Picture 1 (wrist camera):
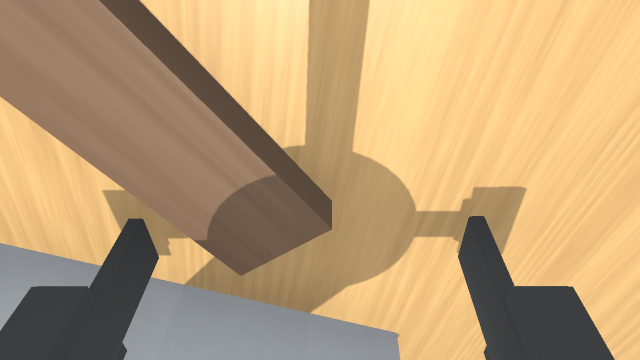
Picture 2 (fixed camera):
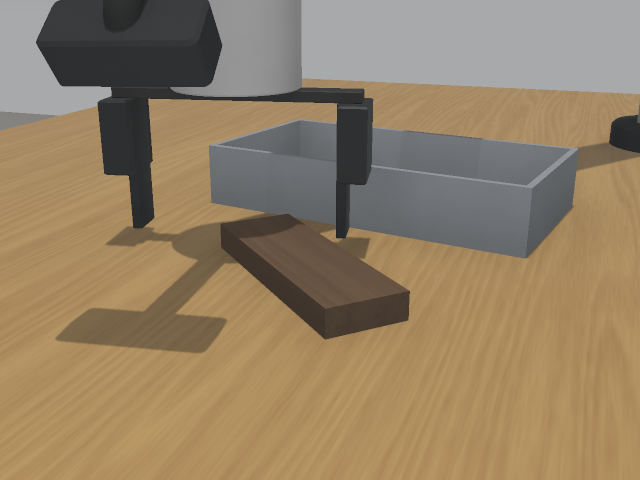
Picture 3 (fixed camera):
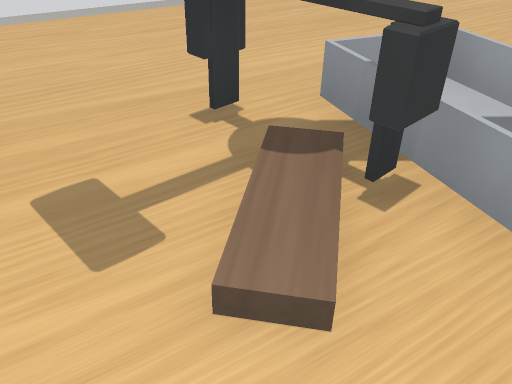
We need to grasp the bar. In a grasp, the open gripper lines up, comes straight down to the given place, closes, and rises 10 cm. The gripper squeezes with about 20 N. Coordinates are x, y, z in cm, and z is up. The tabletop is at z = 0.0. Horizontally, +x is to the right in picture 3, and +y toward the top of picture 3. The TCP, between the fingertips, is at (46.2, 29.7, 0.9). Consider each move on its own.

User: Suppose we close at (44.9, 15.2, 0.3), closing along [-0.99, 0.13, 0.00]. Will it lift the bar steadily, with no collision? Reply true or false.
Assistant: false

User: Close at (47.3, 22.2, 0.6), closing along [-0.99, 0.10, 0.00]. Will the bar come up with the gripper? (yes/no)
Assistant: yes

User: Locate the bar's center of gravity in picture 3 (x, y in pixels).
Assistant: (292, 203)

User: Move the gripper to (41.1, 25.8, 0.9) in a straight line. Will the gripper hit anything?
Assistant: Yes.

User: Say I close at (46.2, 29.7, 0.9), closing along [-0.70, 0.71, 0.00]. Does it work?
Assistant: No

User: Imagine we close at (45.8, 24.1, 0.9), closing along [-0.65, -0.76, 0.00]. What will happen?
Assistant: A finger hits the bar on the way in.
